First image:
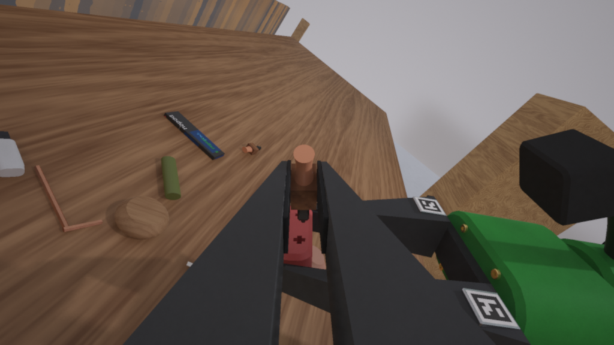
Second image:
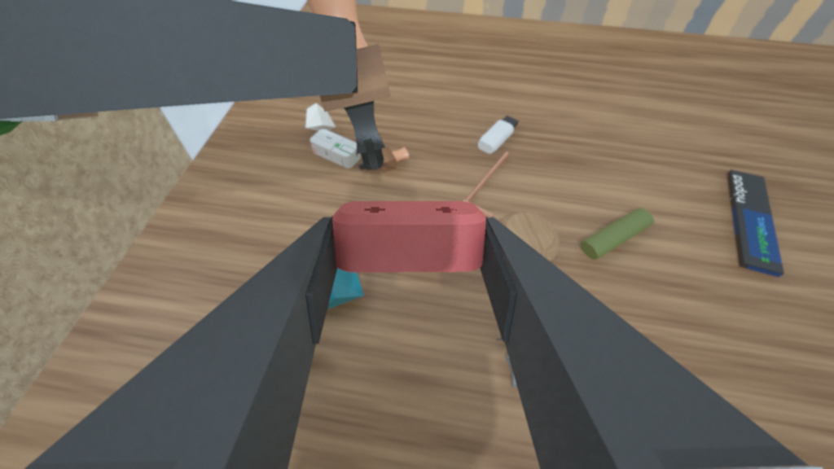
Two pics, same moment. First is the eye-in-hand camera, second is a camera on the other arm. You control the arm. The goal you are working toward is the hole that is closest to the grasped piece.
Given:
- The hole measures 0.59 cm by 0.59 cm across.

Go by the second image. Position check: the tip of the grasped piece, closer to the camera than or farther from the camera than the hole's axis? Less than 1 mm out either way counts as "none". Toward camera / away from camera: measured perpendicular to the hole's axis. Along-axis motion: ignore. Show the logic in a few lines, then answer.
The second image: leading end at (375, 168), hole at (374, 209)
The first image: leading end at (303, 219), hole at (299, 239)
Let g be the gap along the axis, d the offset away from the second image's camera, and s the offset to the right in the second image
s ≈ 0.5 mm
In the second image it looks 10.9 mm out along the axis: 0.96 g + 0.29 d = 10.9
In the first image it looks 1.7 mm across the axis (right is positive): -1.0 d - 0.03 s = 1.7
Solving: g = 11.9 mm, d = -1.7 mm
=> closer
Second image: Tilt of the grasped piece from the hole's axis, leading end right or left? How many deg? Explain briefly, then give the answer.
Leading end at (375, 168)
30 mm back along its center line: (343, 44)
If it were straight, that would be at (372, 41)
The difference has a component of 29.1 px left
At about 4.28 px/mm, that's 29.1 / 4.28 = 6.8 mm
Its back end leans asin(6.8 / 30) = 13° that way, so its leading end points right
=> 13° right
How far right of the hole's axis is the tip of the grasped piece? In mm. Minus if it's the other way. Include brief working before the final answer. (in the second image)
Leading end at (375, 168), hole at (374, 209)
Gap along the axis ≈ 11.8 mm
Pushed straight in, it lands at (376, 211)
Its miss has a component of 1.9 px right
Scale that way ≈ 3.66 px/mm
Offset = 1.9 / 3.66 = 0.5 mm
=> 0.5
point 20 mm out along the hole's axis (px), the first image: (299, 206)
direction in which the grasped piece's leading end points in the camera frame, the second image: [0.21, 0.91, 0.35]
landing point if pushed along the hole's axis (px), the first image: (302, 238)
